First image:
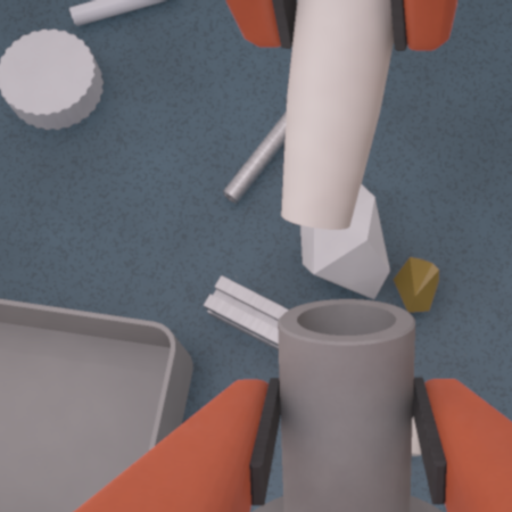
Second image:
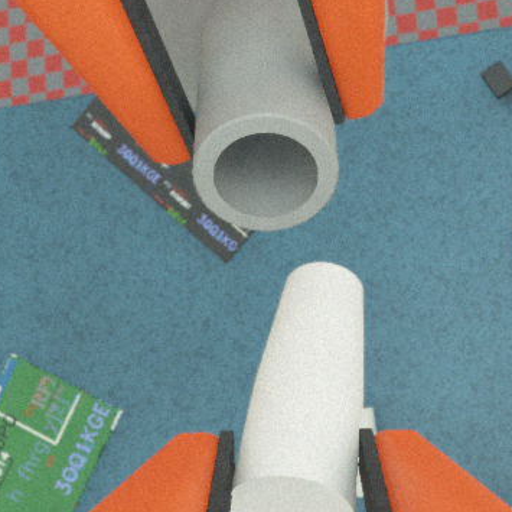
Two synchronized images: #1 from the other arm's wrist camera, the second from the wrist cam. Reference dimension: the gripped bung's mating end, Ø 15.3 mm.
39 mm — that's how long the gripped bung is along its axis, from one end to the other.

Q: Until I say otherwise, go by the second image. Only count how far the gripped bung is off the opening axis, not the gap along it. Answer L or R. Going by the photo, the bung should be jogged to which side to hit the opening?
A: L
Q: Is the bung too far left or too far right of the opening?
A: right
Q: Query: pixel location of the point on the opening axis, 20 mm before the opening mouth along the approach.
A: (267, 265)
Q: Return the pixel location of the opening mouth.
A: (265, 176)
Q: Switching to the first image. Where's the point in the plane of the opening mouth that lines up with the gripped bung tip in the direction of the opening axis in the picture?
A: (317, 295)
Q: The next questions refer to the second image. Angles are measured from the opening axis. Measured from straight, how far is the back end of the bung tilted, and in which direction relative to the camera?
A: 1.8°, away from the camera
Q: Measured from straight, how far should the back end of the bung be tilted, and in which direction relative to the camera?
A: 1.8°, toward the camera
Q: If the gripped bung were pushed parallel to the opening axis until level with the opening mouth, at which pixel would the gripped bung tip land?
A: (319, 232)
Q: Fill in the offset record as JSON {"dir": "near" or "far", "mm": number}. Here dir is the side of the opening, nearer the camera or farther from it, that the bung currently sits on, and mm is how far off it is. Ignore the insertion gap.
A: {"dir": "far", "mm": 11.7}
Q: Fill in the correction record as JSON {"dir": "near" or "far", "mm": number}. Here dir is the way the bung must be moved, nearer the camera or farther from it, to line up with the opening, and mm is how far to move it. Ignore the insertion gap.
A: {"dir": "near", "mm": 11.7}
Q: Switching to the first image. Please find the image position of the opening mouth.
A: (346, 318)
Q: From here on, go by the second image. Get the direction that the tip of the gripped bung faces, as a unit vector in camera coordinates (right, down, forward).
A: [0.13, -0.76, 0.64]
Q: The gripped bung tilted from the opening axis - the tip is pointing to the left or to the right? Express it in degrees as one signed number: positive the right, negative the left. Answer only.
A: +9.3
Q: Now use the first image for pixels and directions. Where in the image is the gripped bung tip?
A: (316, 220)
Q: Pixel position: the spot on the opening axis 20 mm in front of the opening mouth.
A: (346, 195)
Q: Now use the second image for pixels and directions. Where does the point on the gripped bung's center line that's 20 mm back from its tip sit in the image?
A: (308, 393)
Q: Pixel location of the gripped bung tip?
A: (324, 290)
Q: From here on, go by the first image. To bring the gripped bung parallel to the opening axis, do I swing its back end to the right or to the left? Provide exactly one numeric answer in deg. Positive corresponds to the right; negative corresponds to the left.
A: -9.4
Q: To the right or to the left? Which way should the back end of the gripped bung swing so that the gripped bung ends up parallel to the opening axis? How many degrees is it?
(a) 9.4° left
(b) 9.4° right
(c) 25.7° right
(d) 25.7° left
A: a
